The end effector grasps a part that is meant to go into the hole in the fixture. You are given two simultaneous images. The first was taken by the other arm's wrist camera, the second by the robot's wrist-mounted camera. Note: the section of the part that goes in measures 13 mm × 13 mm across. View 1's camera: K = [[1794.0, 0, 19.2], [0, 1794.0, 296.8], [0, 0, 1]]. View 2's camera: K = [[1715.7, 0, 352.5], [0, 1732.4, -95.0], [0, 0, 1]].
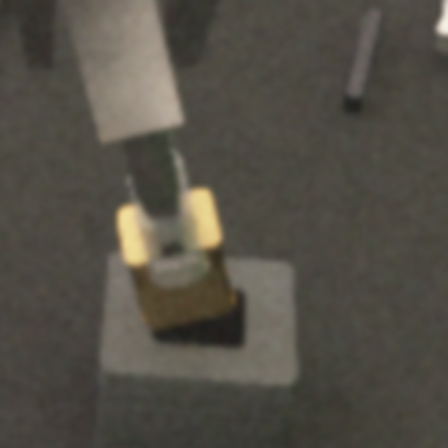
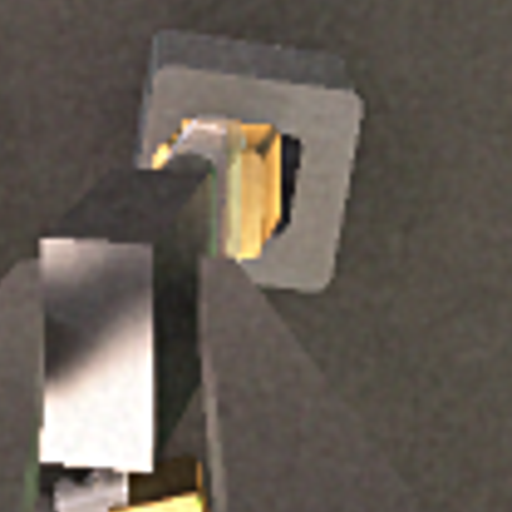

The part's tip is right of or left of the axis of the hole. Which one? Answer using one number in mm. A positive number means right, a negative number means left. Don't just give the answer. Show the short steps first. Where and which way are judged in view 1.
Leading end at x=185, y=294, hole at x=199, y=315
Gap along the axis ≈ 2.2 mm
Pushed straight in, it lands at x=184, y=306
Its miss has a component of 15.7 px left
Scale that way ≈ 7.1 px/mm
Offset = 15.7 / 7.1 = 2.2 mm
Final answer: -2.2
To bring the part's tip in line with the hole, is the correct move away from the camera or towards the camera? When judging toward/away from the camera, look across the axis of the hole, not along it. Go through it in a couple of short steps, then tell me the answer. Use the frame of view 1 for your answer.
View 1: leading end at x=185, y=294, hole at x=199, y=315
View 2: leading end at x=230, y=171, hole at x=244, y=180
Let g be the gap along the axis, d the offset away from view 1's camera, and s the offset to the right in view 1
s ≈ -2.2 mm
In view 1 it looks 2.7 mm out along the axis: 0.76 g + 0.65 d = 2.7
In view 2 it looks -1.4 mm out along the axis: 0.33 g - 0.87 d + 0.36 s = -1.4
Solving: g = 2.2 mm, d = 1.5 mm
Final answer: Towards
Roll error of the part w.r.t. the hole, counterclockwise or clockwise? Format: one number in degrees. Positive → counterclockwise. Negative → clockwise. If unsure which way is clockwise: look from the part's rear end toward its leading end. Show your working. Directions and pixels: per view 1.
Across its leading end, its midline runs from x=143, y=304 to x=228, y=284
Matched to the hole, that would run from x=142, y=300 to x=229, y=288
So it's rolled about 9° counterclockwise
Final answer: +9
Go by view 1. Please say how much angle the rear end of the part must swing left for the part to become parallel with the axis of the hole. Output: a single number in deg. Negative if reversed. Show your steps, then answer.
Leading end at x=185, y=294
30 mm back along its center line: x=141, y=121
If it were straight, that would be at x=203, y=118
The difference has a component of 61.1 px left
At about 7.68 px/mm, that's 61.1 / 7.68 = 8.0 mm
Its rear end leans asin(8.0 / 30) = 15° that way, so its leading end points right
Final answer: -15
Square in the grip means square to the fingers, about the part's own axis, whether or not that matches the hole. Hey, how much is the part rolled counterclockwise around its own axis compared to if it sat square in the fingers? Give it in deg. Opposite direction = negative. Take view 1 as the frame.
0
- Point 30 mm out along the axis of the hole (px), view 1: x=218, y=140
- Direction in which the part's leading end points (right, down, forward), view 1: [0.25, 0.75, 0.61]
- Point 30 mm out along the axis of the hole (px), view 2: x=261, y=271
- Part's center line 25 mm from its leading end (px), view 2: x=183, y=236
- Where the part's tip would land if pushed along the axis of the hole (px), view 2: x=229, y=165
